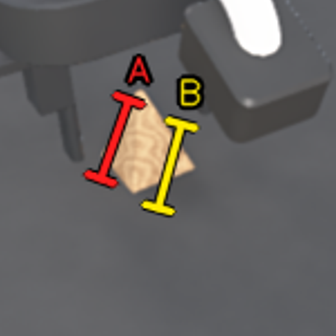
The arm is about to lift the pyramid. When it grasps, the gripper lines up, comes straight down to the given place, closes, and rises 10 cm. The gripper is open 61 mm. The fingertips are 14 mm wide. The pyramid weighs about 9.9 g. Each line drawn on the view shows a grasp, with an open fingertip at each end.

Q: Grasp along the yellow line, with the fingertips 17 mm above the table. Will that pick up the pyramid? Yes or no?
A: No
